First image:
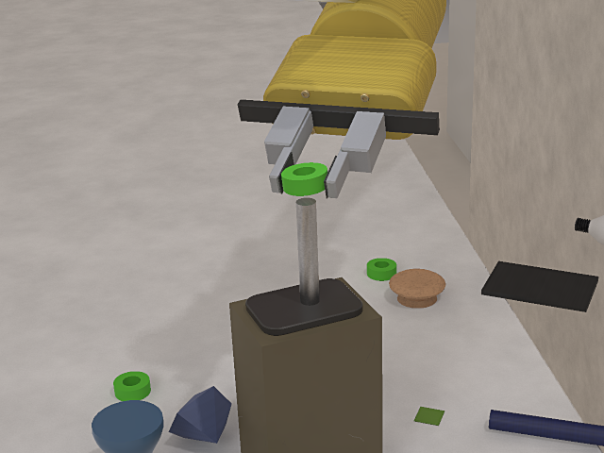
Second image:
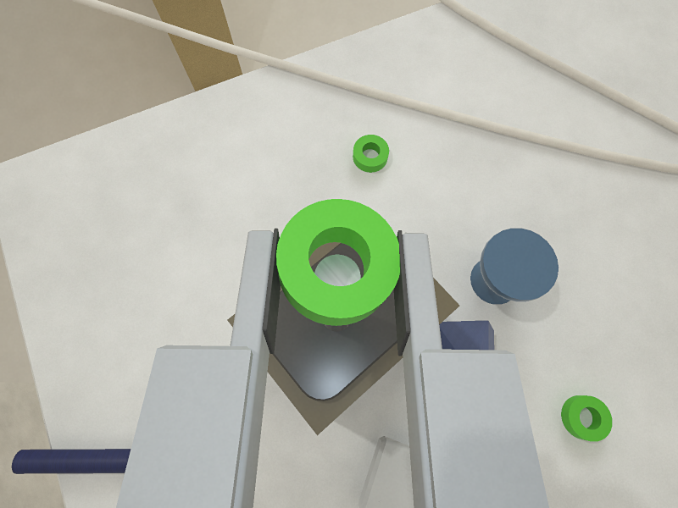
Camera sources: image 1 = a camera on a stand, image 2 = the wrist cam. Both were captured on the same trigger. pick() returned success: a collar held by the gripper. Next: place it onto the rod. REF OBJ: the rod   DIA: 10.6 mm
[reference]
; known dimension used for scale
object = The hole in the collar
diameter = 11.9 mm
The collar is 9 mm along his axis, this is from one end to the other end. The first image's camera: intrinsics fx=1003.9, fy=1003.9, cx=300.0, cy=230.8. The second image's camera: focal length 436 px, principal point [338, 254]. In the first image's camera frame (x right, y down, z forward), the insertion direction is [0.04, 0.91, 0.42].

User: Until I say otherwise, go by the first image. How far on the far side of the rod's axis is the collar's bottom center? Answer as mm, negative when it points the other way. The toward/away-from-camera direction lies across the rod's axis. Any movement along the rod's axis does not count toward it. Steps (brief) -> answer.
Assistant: The first image: bottom at [306, 187], rod at [305, 201]
The second image: bottom at [335, 268], rod at [337, 276]
Let g be the gap along the axis, d the offset away from the first image's camera, and s the offset to the right in the first image
s ≈ 0.5 mm
In the first image it looks 7.5 mm out along the axis: 0.92 g + 0.39 d = 7.5
In the second image it looks 1.6 mm out along the axis: 0.24 g - 0.91 d - 0.32 s = 1.6
Solving: g = 8.1 mm, d = 0.2 mm
Final answer: +0.2
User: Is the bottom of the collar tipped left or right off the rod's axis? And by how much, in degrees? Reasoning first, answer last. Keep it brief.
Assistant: Bottom at [306, 187]
10 mm back along its center line: [303, 169]
If it were straight, that would be at [305, 169]
The difference has a component of 1.7 px left
At about 1.95 px/mm, that's 1.7 / 1.95 = 0.9 mm
Its top leans asin(0.9 / 10) = 5° that way, so its bottom points right
Final answer: right, 5°
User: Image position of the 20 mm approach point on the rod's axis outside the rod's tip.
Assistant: [304, 165]
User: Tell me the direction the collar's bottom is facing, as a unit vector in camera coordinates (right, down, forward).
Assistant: [0.13, 0.90, 0.41]
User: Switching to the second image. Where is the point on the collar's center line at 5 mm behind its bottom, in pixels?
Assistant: [337, 261]
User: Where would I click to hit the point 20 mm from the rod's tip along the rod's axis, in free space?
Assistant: [337, 250]
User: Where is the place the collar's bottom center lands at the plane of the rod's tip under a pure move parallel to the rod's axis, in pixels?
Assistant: [335, 278]
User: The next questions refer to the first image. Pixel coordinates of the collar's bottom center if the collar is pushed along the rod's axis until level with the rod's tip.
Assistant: [306, 201]
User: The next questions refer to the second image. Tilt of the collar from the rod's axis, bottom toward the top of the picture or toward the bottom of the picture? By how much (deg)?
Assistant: down, 1°
